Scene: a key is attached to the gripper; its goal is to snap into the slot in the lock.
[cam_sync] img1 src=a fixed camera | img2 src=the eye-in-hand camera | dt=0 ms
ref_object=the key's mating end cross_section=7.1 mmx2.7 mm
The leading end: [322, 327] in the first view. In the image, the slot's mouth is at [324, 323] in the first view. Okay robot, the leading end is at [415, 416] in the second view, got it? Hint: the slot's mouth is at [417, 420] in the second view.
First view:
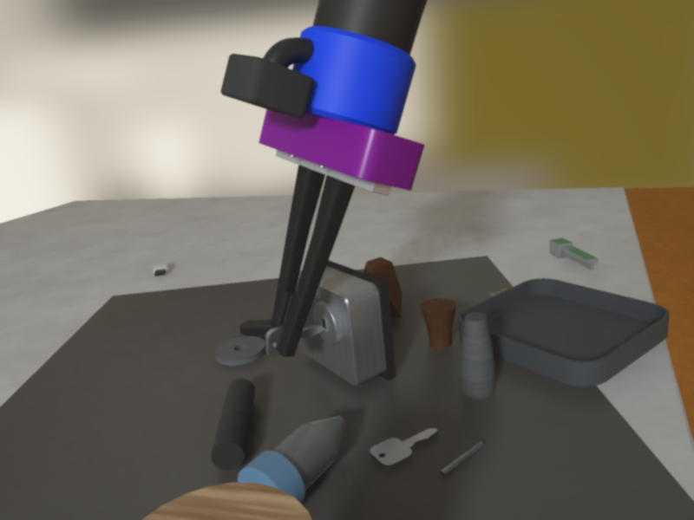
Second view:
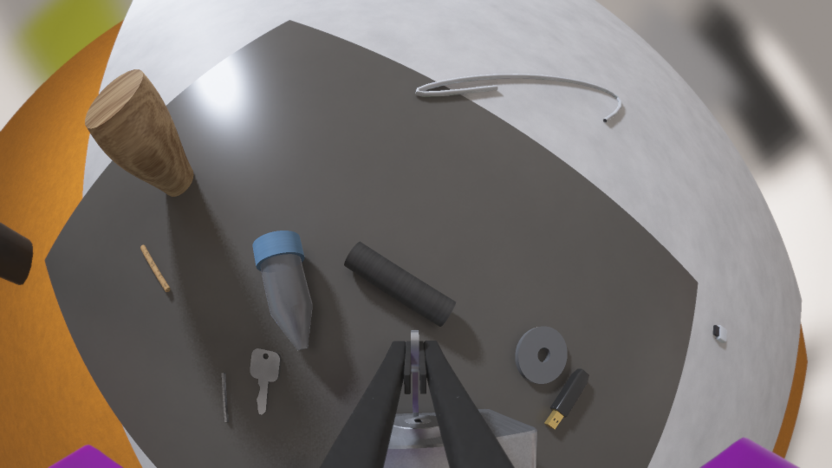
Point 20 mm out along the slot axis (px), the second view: [417, 382]
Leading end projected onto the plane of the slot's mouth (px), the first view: [325, 326]
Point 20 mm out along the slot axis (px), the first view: [300, 332]
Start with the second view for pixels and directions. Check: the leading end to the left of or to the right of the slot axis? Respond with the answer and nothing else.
Left
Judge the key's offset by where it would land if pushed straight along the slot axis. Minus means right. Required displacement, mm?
-1.1 mm
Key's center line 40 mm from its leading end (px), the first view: [272, 343]
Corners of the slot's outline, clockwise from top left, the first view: [322, 317], [324, 319], [326, 328], [323, 327]
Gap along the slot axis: 2.0 mm
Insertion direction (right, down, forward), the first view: [0.81, -0.26, 0.52]
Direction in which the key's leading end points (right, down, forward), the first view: [0.81, -0.19, 0.56]
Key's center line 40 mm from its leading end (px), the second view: [414, 339]
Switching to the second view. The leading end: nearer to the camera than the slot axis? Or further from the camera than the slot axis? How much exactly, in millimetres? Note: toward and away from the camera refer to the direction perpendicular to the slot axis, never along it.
Further, 2.5 mm
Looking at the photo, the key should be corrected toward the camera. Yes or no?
Yes
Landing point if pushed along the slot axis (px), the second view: [415, 419]
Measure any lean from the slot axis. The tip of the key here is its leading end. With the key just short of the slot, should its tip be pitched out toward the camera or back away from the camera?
Out toward the camera
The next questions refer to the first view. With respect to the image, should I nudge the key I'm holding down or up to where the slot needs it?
up
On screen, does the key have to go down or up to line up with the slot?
Up
